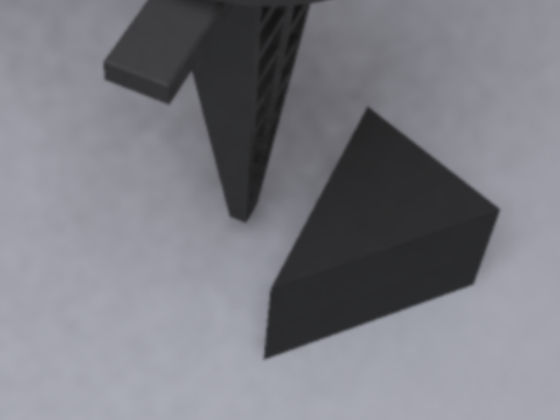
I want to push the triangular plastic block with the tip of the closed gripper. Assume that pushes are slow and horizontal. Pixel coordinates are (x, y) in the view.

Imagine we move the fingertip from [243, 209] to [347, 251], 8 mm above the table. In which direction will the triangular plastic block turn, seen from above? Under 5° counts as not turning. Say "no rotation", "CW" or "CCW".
no rotation
